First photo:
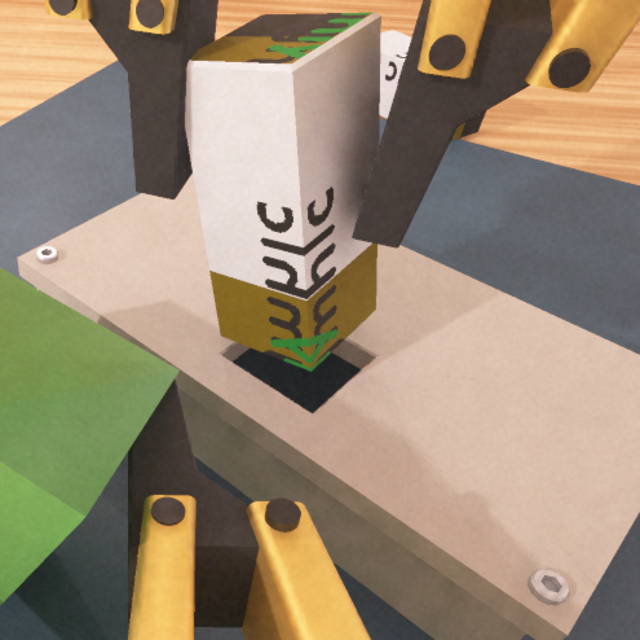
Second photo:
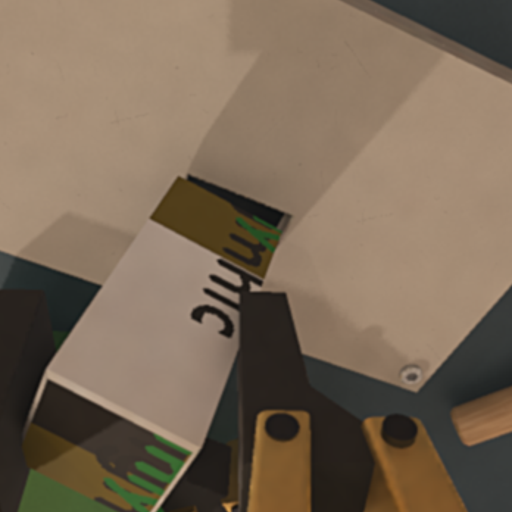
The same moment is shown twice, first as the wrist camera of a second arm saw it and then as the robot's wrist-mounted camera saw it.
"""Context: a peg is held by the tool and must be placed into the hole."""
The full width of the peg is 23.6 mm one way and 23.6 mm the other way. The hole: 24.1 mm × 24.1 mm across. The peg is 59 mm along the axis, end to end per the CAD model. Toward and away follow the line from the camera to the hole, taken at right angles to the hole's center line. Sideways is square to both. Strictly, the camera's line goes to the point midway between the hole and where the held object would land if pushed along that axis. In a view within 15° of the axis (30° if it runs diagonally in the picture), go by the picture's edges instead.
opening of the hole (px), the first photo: [298, 354]
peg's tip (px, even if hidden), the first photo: [297, 325]
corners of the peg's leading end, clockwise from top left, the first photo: [225, 337], [285, 287], [371, 313], [310, 371]
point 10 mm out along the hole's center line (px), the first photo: [307, 320]
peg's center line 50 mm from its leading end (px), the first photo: [279, 92]
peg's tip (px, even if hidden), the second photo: [209, 243]
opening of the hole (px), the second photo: [218, 240]
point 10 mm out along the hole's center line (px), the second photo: [218, 266]
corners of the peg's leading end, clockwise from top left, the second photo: [181, 178], [278, 230], [234, 301], [146, 255]
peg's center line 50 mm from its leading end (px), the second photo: [121, 413]
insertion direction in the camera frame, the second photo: [0.01, -0.62, 0.79]
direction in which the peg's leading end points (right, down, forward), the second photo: [0.27, -0.59, 0.76]
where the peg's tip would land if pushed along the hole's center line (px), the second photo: [209, 229]
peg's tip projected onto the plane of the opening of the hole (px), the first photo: [292, 344]
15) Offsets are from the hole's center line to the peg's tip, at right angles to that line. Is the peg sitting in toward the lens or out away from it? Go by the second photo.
in
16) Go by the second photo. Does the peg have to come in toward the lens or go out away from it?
out
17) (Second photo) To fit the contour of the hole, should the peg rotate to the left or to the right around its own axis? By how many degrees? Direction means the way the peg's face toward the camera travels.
0°
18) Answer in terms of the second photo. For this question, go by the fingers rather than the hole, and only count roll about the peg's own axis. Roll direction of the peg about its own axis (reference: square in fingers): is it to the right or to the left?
right
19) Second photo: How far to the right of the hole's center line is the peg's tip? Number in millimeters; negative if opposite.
-2.1
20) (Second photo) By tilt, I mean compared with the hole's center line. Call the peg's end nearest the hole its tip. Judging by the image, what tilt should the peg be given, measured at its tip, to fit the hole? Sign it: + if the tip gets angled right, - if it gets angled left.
-15°
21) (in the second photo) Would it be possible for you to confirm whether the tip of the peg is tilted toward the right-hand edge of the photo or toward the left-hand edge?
It is tilted toward the right-hand edge.
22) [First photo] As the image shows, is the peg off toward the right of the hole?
No
